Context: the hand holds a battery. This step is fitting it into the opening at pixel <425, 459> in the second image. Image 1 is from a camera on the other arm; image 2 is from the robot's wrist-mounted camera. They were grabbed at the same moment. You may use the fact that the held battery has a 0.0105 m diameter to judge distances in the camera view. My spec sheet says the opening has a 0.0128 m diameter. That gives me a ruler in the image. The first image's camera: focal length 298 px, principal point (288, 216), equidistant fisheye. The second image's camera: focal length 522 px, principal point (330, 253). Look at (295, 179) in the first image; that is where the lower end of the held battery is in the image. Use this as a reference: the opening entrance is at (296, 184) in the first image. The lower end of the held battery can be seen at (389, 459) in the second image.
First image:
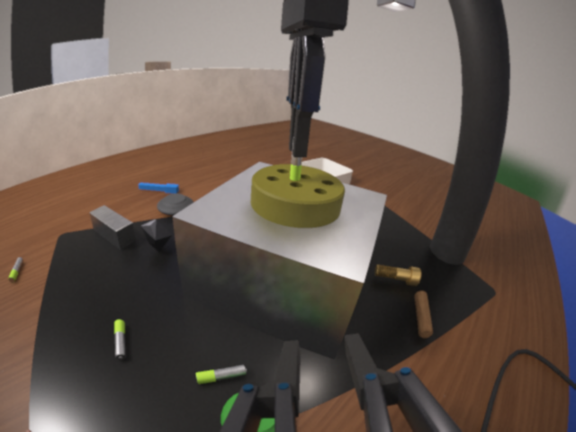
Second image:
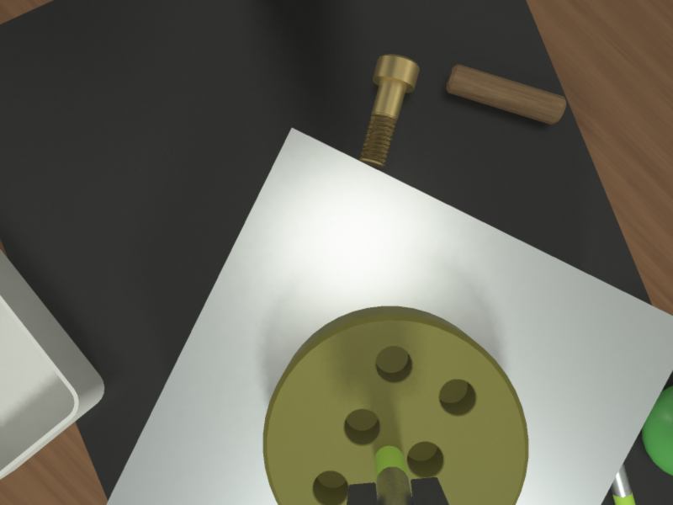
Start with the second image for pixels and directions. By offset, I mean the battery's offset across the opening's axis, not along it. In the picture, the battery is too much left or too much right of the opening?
Too much left
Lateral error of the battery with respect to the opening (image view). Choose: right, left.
Left
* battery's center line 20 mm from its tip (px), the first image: (296, 160)
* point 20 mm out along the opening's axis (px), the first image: (298, 165)
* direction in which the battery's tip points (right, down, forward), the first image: [-0.07, 0.86, 0.50]
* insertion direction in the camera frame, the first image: [-0.11, 0.86, 0.50]
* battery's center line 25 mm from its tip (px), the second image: (394, 496)
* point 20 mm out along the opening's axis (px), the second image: (433, 485)
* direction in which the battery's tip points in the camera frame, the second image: [0.05, -0.05, 1.00]
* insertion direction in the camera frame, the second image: [0.05, -0.02, 1.00]
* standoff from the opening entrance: 0.3 mm
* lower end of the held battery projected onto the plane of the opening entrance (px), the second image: (389, 459)
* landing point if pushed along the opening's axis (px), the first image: (294, 179)
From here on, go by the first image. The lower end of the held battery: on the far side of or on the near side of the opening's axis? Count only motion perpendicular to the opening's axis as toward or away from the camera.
far side
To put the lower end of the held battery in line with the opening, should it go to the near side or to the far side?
near side
